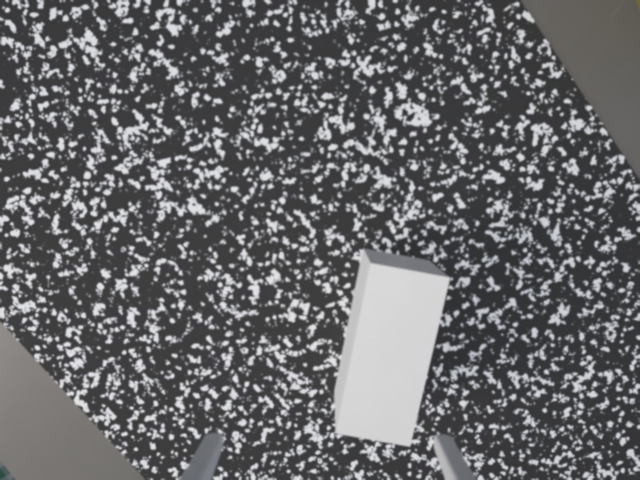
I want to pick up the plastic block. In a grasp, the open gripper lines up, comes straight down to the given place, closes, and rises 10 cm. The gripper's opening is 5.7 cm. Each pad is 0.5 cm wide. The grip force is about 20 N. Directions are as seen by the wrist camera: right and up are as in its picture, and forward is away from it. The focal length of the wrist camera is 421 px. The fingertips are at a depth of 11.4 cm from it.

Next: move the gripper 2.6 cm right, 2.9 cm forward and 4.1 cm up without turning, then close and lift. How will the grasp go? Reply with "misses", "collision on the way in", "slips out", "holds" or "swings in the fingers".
holds

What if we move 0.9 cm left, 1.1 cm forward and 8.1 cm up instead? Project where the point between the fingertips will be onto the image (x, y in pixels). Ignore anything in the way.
(297, 148)

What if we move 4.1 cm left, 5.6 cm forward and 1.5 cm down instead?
(224, 410)

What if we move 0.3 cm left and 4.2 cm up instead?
(315, 286)

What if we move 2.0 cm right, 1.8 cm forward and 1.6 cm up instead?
(392, 360)
